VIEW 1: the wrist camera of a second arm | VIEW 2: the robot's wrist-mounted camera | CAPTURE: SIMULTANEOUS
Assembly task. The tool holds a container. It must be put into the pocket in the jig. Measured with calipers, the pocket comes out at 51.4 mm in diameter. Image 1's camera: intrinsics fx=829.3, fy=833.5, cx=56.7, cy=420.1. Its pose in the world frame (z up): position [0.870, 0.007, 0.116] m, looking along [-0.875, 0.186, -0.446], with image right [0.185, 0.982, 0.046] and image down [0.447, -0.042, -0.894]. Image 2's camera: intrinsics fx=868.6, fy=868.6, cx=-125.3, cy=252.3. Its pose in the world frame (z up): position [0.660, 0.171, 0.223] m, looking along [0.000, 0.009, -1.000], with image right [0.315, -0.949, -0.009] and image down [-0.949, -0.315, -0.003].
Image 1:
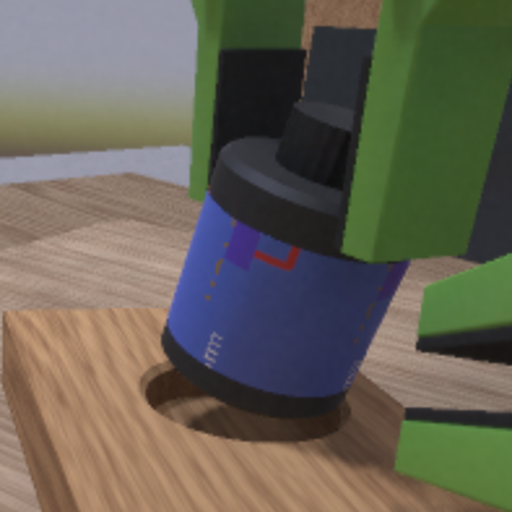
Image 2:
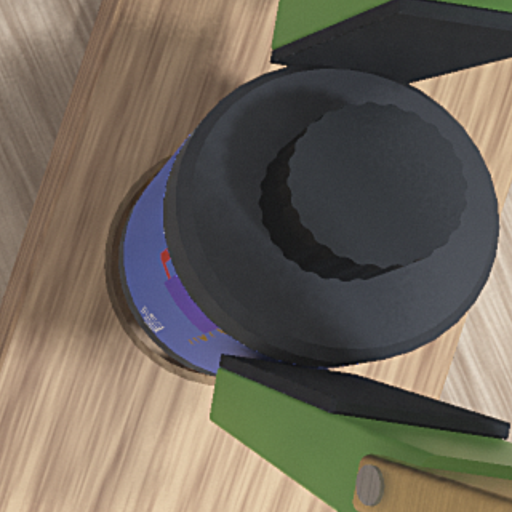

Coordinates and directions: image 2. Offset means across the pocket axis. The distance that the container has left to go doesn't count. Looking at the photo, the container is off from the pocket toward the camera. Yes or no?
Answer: Yes
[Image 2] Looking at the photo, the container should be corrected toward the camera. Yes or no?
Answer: No
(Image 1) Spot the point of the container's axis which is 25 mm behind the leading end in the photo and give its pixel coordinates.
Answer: [283, 282]
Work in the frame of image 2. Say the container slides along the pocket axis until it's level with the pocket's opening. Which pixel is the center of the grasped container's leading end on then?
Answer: [220, 265]
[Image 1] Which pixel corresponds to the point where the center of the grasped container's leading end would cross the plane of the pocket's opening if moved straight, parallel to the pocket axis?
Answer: [246, 392]
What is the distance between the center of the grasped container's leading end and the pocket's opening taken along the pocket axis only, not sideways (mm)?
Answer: 7.0 mm
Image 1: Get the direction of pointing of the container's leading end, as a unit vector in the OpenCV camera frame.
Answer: [-0.21, 0.81, 0.55]
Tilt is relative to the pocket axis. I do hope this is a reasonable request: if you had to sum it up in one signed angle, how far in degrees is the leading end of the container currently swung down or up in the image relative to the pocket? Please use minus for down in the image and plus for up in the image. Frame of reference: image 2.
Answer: -11°
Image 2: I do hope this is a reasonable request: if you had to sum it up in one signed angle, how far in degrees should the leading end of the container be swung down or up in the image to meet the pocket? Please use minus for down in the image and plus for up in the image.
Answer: +11°
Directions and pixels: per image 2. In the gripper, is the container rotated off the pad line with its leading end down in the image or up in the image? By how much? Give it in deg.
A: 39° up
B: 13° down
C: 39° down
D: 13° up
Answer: B
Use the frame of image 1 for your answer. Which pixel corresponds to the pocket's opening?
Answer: [242, 394]
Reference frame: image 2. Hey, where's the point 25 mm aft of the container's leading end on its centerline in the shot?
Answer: [275, 241]
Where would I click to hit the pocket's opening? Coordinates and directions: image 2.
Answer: [227, 263]
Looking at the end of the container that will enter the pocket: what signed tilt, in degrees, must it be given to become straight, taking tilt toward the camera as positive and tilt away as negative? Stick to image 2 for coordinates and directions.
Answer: 5°
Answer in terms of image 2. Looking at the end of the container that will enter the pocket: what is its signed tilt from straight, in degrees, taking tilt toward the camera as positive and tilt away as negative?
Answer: -5°
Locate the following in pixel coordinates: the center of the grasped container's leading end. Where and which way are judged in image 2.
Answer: [233, 266]
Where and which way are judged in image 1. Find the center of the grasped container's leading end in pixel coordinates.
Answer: [249, 368]
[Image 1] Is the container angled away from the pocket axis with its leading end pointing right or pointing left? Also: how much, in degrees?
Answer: left, 11°
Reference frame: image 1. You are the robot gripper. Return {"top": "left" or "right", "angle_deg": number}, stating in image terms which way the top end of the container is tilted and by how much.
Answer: {"top": "right", "angle_deg": 11}
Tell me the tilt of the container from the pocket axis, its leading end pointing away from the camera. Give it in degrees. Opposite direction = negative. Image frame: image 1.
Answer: 5
